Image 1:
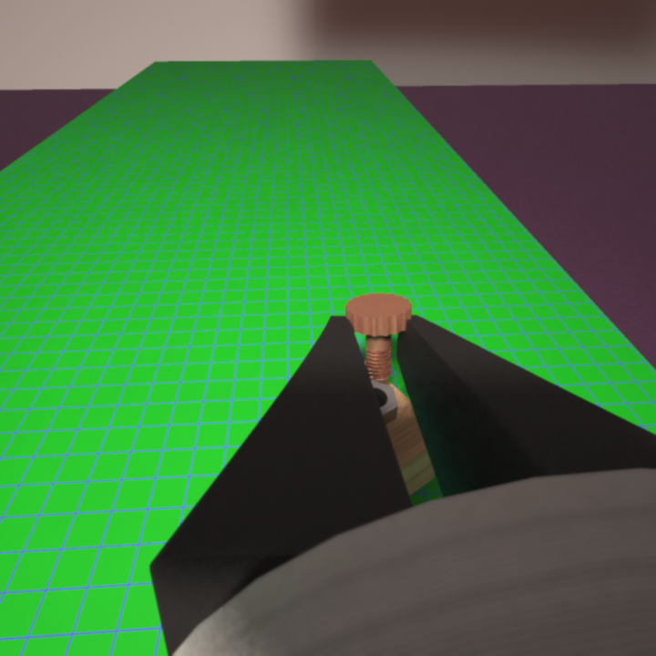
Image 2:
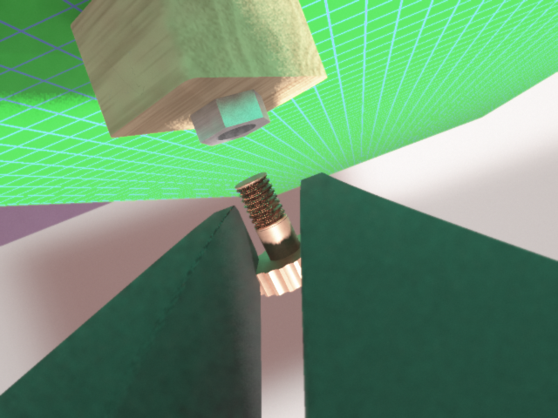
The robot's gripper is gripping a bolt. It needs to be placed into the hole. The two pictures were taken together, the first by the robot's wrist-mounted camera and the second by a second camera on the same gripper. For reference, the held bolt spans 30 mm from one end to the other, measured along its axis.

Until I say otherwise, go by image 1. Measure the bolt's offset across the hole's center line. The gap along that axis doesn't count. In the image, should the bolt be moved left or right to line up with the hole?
Left
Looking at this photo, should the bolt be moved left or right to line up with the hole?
It should be moved left.
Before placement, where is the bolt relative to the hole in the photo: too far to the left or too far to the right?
It's too far to the right.
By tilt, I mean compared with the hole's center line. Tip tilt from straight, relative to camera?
13° toward the camera.
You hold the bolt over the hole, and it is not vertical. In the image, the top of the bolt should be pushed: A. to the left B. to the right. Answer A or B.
B
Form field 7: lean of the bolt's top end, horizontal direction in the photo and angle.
Left, 6°
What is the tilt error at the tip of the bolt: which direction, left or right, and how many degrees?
Right, 6°
